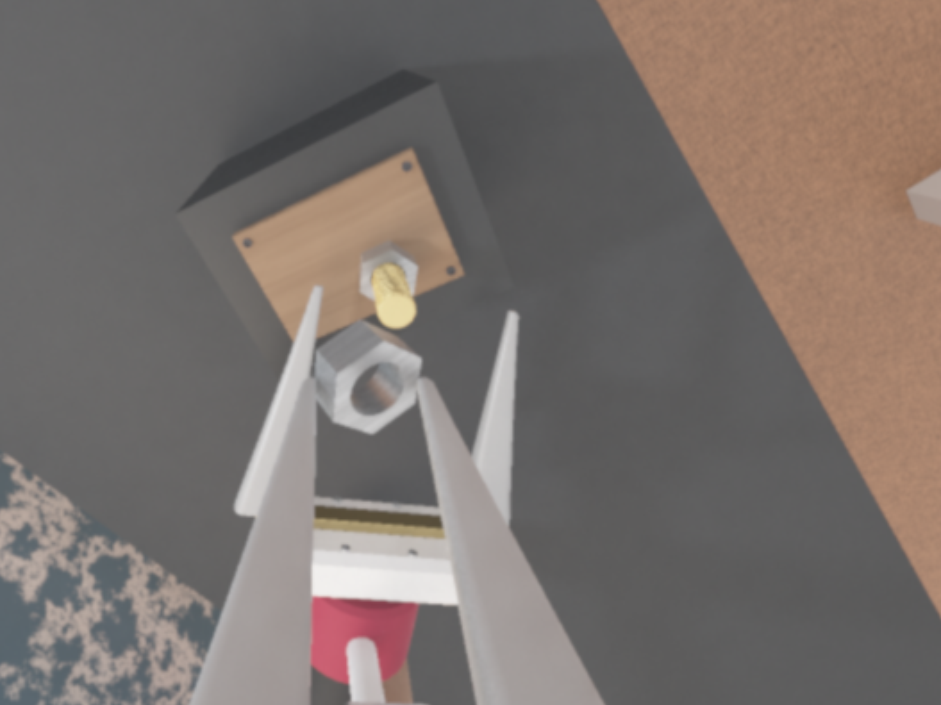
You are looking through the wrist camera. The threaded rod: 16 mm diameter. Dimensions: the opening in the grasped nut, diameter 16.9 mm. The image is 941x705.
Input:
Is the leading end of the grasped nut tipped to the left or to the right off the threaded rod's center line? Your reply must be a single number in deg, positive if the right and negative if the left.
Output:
-24

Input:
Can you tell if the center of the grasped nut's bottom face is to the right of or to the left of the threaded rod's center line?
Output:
left

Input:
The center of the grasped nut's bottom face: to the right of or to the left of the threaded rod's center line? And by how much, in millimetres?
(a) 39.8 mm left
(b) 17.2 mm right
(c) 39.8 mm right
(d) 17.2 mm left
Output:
d

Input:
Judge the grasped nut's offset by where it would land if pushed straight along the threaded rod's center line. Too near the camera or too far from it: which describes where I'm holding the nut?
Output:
Too near the camera.

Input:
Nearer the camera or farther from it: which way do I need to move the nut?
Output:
Farther from it.

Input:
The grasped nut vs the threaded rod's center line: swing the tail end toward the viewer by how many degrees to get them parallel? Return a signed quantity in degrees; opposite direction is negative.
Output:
6

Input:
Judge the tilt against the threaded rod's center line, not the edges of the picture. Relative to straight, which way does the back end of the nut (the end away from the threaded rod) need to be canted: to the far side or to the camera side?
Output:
Camera side
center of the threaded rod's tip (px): (396, 311)
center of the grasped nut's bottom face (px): (355, 364)
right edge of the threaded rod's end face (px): (414, 308)
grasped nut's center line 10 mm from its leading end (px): (371, 382)
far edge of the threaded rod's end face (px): (399, 327)
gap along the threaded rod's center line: 69.2 mm
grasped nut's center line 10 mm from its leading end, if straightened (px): (356, 384)
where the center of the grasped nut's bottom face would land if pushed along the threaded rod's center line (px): (347, 274)
